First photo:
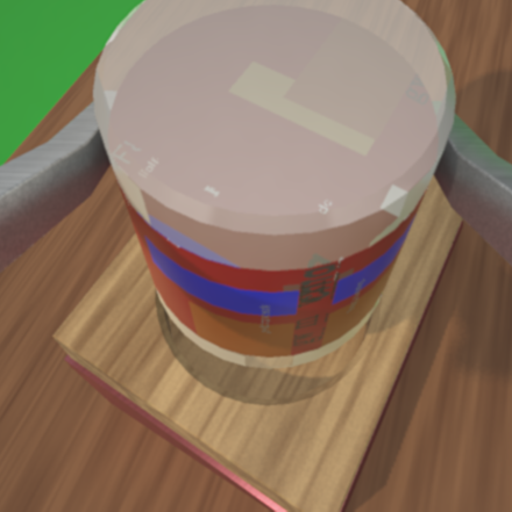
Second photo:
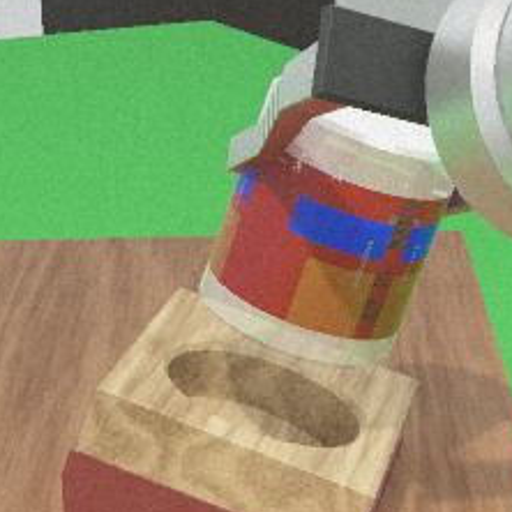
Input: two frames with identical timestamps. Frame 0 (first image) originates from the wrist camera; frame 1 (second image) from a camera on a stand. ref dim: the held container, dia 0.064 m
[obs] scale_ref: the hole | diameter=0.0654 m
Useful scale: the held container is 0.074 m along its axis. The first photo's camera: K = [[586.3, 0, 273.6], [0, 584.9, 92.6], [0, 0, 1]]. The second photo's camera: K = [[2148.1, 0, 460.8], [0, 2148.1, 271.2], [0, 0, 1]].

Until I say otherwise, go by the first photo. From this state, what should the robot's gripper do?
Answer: It's lined up and straight, so slide it straight in.

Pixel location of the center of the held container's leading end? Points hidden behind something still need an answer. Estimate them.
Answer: (270, 245)

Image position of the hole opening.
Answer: (268, 280)

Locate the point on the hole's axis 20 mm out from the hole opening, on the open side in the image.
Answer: (269, 253)

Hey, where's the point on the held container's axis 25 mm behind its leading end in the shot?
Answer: (271, 200)

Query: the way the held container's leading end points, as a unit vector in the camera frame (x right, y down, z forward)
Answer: [-0.02, 0.64, 0.77]

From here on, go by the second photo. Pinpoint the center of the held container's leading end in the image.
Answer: (293, 323)

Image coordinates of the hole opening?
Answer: (266, 392)

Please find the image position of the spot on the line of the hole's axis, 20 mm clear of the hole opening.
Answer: (287, 338)

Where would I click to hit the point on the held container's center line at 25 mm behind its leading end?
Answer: (319, 253)

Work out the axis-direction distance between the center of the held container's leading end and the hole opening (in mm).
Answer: 25.7

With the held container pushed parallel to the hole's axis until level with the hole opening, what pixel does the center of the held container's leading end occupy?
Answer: (267, 393)

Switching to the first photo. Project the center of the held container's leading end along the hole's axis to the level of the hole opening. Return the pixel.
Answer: (268, 282)
